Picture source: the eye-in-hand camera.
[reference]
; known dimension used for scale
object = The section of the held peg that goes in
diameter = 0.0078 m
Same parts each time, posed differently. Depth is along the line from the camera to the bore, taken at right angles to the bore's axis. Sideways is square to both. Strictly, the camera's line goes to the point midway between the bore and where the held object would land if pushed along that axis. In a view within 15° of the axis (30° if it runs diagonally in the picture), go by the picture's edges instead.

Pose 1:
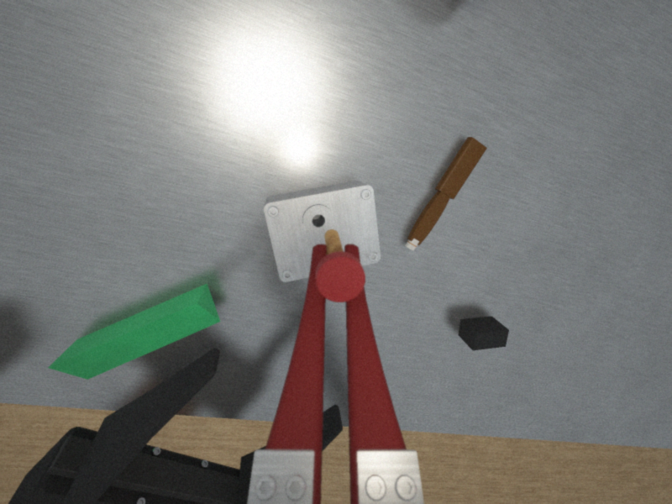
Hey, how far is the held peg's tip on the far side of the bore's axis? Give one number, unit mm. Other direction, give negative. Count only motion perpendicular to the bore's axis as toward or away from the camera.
3.5

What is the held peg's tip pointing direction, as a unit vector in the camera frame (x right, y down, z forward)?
[-0.07, -0.31, 0.95]

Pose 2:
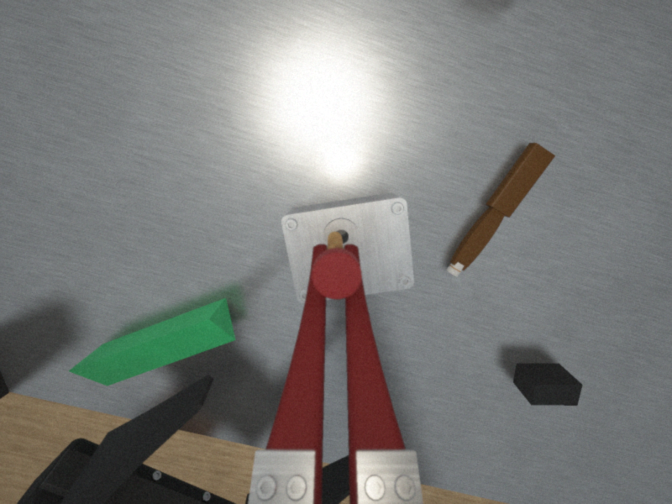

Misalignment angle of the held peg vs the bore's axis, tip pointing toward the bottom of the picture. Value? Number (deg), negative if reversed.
0

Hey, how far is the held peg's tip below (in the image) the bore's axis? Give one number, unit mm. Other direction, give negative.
0.5

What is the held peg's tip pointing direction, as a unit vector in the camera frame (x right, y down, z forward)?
[-0.02, -0.26, 0.97]

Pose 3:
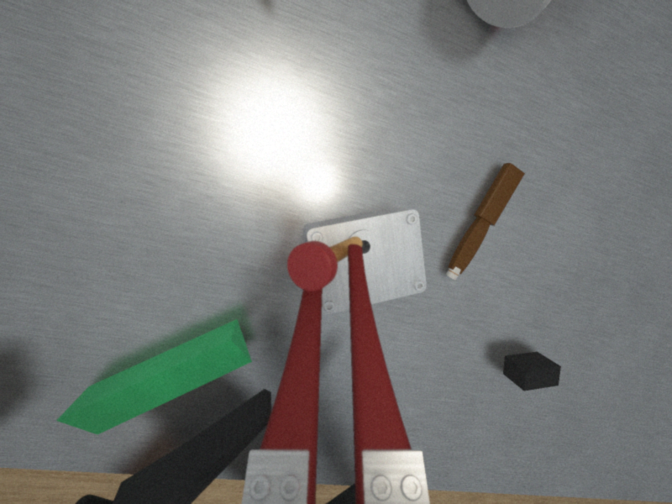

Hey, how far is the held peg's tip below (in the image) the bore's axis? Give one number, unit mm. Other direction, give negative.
-4.8

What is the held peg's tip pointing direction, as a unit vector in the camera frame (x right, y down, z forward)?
[0.37, -0.16, 0.92]

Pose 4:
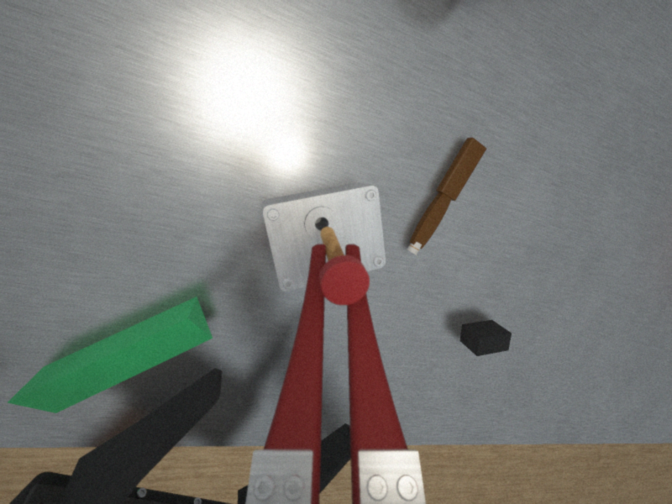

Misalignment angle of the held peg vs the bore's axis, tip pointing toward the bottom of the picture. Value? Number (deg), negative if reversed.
-6

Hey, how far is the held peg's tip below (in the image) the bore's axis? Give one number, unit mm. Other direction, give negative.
2.3

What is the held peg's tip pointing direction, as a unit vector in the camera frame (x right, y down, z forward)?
[-0.15, -0.36, 0.92]

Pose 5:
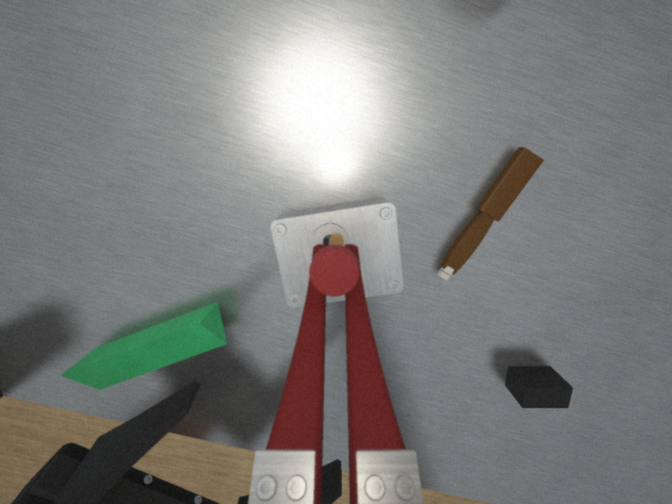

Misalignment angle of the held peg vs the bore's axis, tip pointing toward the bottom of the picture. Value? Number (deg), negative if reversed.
3

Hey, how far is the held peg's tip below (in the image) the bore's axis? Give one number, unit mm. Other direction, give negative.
-1.1

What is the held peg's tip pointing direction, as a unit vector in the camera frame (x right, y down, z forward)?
[0.02, -0.22, 0.98]

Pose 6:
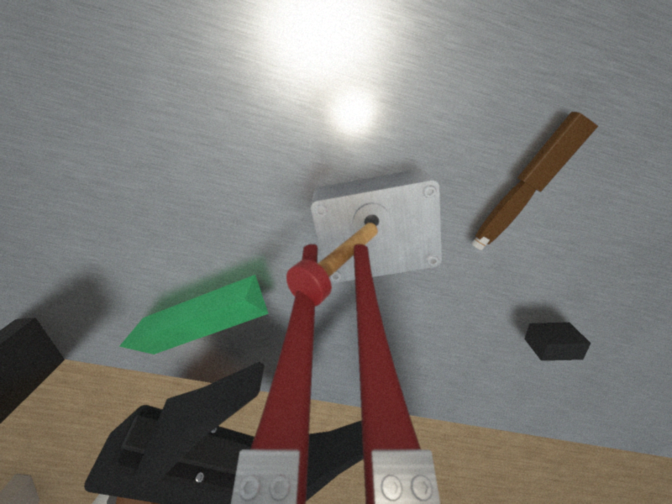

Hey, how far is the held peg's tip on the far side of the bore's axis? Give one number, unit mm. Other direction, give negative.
0.7

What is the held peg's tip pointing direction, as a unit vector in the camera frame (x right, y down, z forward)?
[0.55, -0.43, 0.71]

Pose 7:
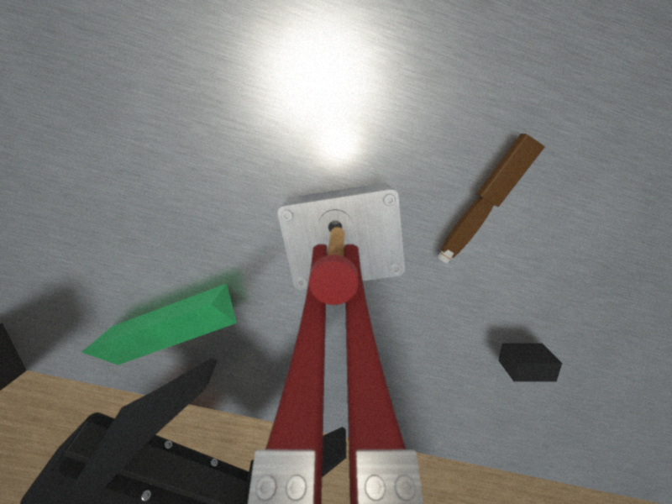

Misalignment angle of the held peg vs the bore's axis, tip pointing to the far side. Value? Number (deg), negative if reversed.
-1

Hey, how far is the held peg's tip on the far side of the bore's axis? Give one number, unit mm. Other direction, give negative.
0.8

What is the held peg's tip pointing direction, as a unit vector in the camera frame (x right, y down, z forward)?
[0.03, -0.35, 0.93]

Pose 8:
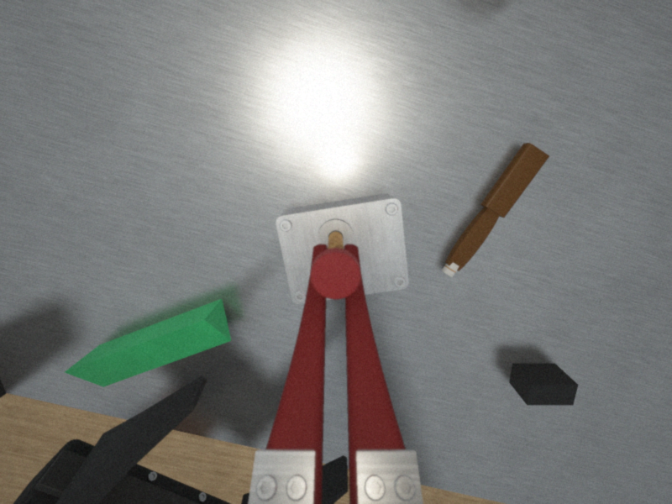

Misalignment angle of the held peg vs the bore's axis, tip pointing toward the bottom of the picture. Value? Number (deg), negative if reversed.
0

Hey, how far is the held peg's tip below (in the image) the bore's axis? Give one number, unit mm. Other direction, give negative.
0.0

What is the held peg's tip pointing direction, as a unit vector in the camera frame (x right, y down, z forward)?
[0.00, -0.26, 0.97]
